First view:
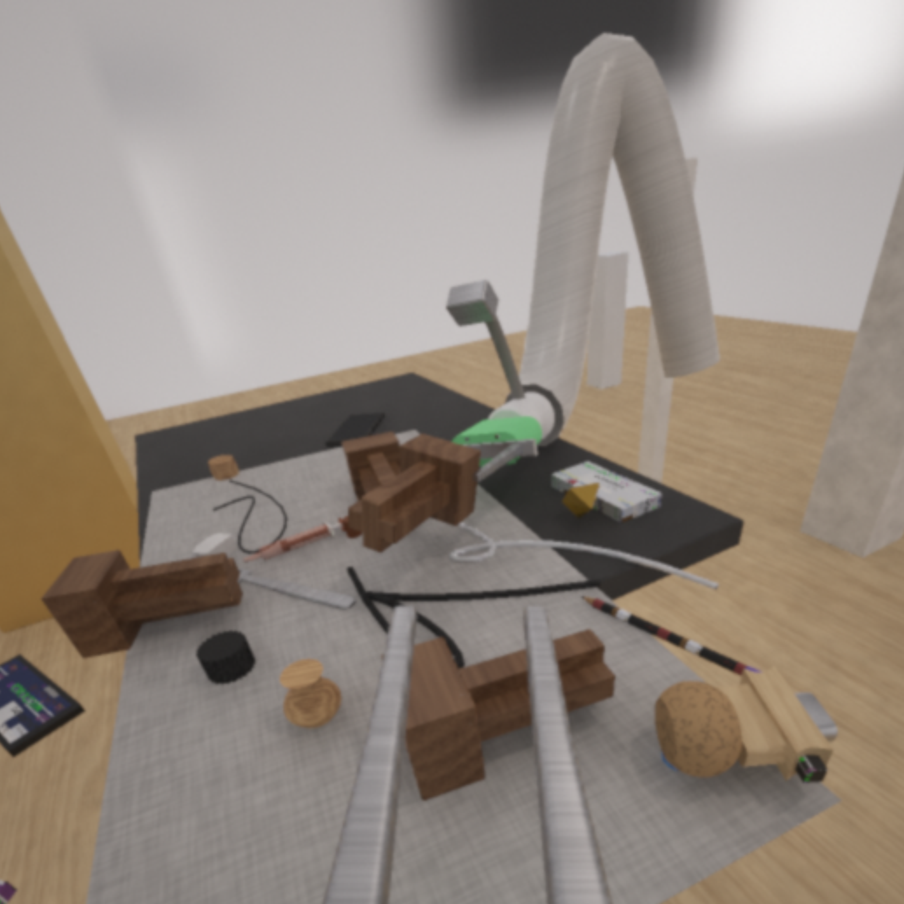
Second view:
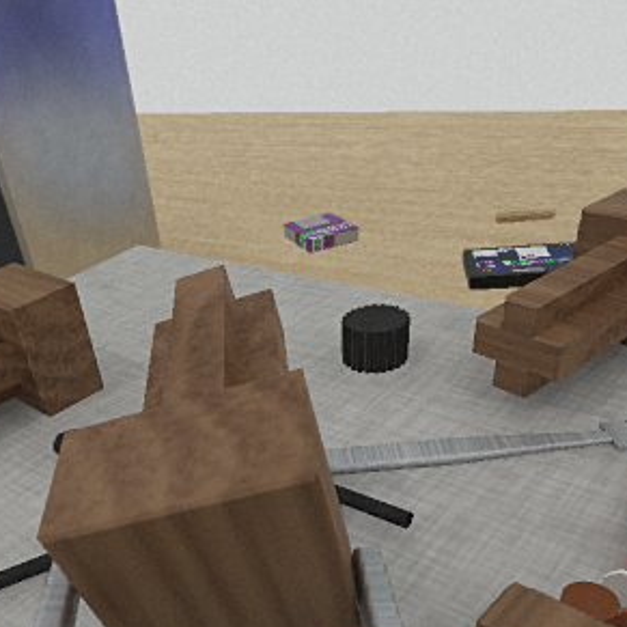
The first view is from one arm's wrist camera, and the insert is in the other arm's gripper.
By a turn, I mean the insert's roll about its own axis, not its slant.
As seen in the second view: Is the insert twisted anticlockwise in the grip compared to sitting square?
Yes

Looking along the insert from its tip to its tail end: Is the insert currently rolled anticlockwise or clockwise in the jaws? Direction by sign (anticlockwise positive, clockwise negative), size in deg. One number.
-18

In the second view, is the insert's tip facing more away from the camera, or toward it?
Away
